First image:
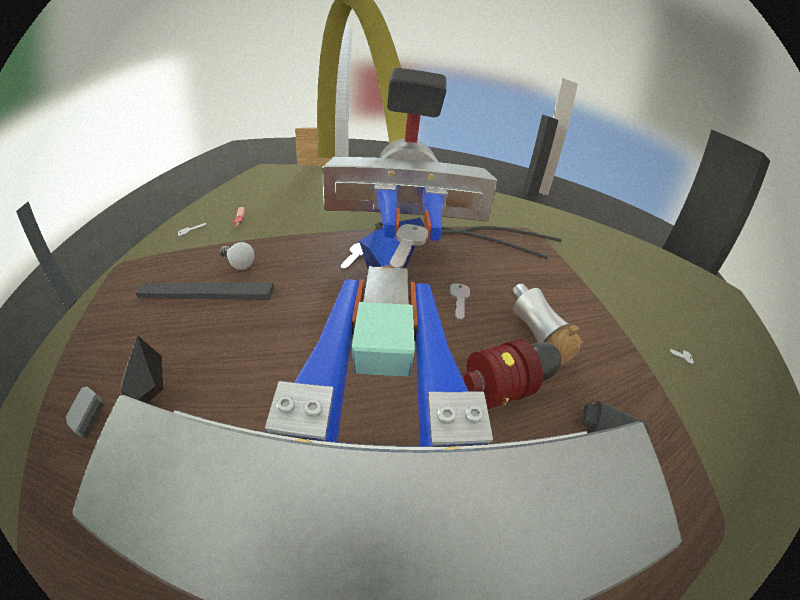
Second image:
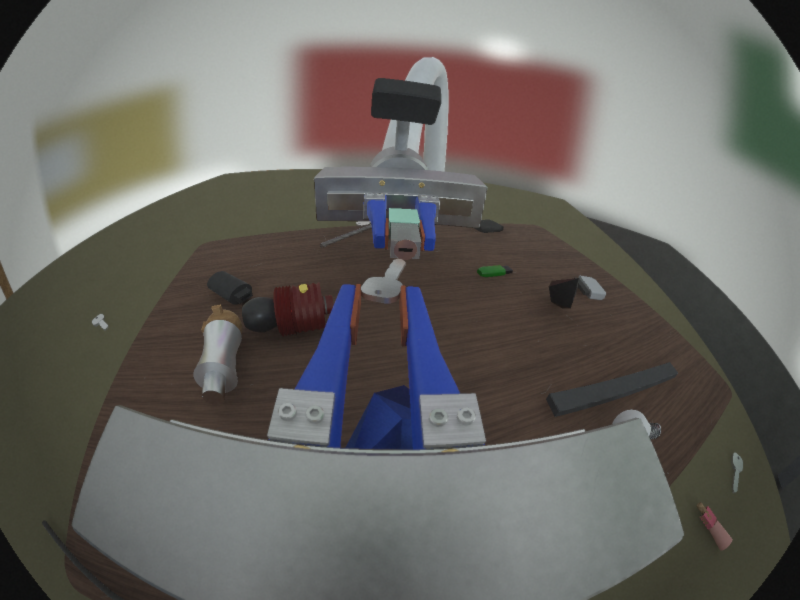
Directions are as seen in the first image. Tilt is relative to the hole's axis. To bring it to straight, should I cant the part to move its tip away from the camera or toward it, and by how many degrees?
Tip toward the camera, 6°
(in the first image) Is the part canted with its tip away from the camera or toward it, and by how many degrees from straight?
Tip away from the camera, 6°
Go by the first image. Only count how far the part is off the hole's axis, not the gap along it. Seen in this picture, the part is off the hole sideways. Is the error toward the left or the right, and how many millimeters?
Toward the right, 4 mm
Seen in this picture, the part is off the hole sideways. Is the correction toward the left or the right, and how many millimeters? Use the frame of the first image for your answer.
Toward the left, 4 mm
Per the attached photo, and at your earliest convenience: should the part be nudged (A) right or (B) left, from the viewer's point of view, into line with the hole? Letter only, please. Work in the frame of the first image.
B
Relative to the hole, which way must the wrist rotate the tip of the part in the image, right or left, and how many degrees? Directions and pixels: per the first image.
Right, 16 degrees
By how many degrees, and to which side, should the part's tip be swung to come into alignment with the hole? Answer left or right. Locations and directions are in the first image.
16 degrees, right
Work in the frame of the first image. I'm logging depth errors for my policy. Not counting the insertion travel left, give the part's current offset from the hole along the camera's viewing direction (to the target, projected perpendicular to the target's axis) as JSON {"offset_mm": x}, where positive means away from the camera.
{"offset_mm": 1}
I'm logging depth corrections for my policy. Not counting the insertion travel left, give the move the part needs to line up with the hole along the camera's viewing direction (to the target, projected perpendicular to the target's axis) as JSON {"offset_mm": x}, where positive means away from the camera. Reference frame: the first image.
{"offset_mm": -1}
